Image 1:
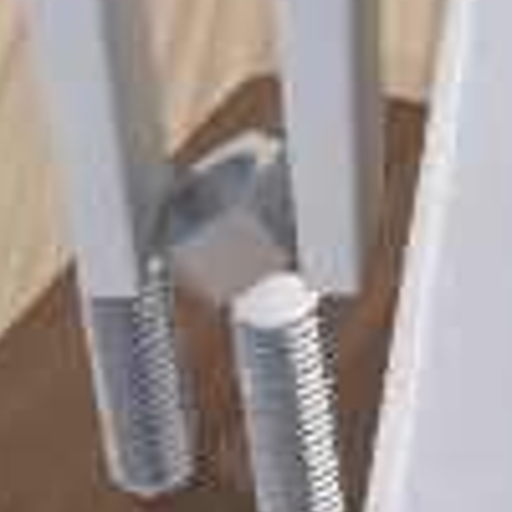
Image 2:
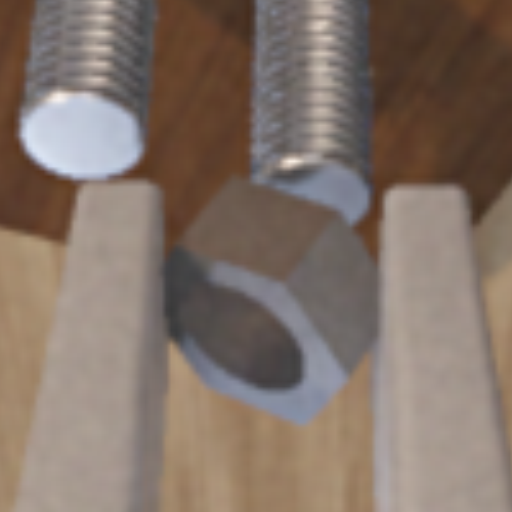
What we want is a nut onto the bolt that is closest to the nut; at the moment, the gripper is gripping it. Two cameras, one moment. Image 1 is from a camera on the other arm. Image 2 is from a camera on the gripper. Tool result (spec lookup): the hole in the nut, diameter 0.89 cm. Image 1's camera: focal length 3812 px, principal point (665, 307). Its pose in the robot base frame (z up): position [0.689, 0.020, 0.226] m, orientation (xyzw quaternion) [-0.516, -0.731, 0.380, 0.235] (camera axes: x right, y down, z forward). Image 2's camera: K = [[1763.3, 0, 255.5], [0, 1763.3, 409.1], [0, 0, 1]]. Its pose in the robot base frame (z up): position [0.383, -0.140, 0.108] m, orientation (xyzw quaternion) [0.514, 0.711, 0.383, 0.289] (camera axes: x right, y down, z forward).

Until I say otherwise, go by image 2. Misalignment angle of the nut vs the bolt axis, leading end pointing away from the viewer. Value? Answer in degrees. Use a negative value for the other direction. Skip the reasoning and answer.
4
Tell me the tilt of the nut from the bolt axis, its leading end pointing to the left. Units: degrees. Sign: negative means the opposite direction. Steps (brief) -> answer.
Leading end at (299, 264)
10 mm back along its center line: (213, 375)
If it were straight, that would be at (298, 399)
The difference has a component of 84.8 px to the left
At about 16.93 px/mm, that's 84.8 / 16.93 = 5.0 mm
Its rear end leans asin(5.0 / 10) = 30° that way, so its leading end points to the right
Answer: -30
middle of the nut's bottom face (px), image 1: (259, 248)
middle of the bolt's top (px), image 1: (275, 299)
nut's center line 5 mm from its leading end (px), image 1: (223, 204)
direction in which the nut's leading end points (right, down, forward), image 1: [0.54, 0.71, 0.45]
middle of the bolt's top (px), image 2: (311, 199)
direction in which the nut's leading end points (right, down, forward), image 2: [0.52, -0.70, 0.50]
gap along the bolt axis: 5.3 mm
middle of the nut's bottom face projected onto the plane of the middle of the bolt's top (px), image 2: (299, 198)
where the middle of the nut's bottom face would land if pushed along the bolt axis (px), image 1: (266, 299)
